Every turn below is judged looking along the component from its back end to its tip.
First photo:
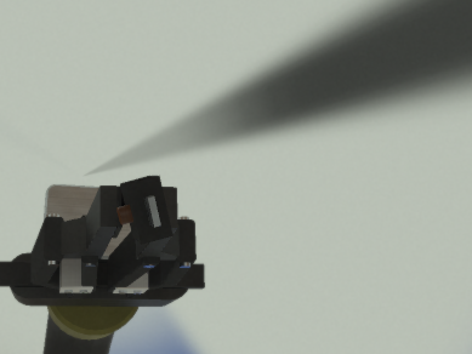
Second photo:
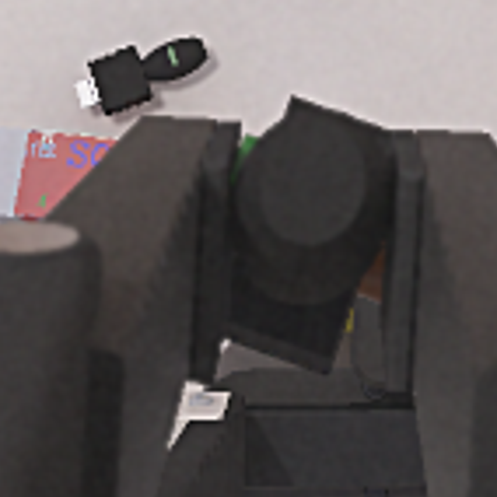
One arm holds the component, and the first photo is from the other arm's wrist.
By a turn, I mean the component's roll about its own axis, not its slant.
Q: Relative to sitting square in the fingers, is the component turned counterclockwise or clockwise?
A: Clockwise
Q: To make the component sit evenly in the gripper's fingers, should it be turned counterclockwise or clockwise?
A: Counterclockwise
